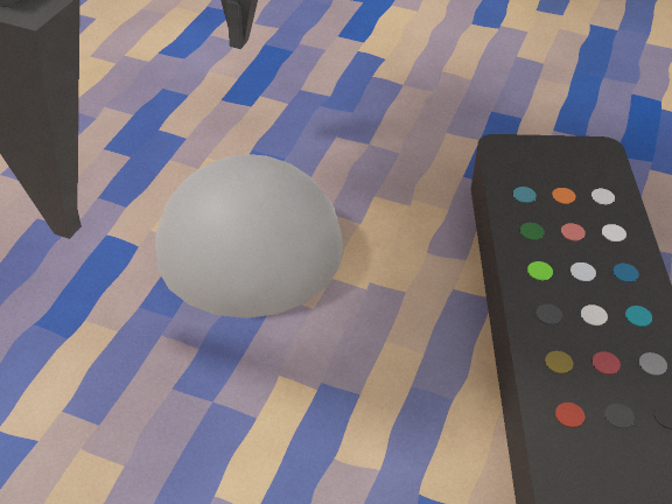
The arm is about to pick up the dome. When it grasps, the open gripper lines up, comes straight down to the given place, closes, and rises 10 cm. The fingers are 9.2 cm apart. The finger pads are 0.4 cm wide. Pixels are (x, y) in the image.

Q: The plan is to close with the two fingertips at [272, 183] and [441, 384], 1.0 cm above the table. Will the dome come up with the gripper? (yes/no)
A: no
